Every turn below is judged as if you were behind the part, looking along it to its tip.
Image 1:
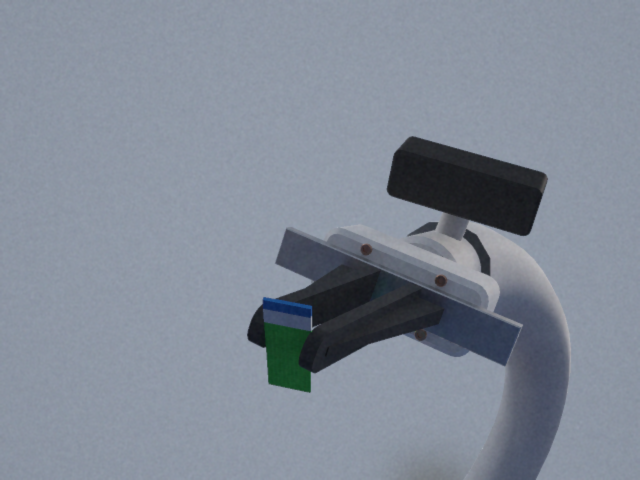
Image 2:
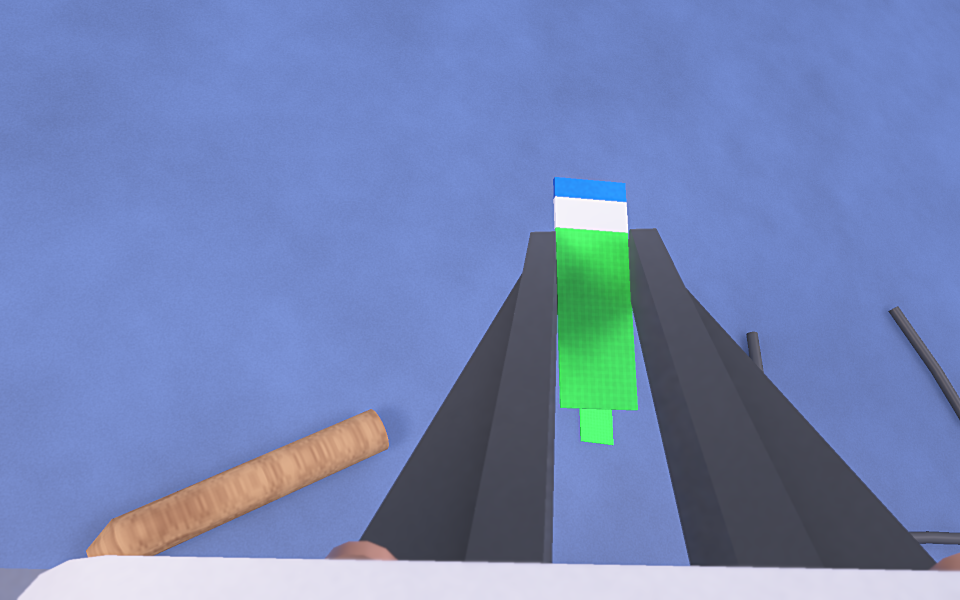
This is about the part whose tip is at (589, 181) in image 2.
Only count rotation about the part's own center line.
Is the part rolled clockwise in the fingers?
yes
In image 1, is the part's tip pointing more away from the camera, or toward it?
toward
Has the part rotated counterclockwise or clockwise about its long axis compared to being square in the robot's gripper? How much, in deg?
clockwise, 17 deg
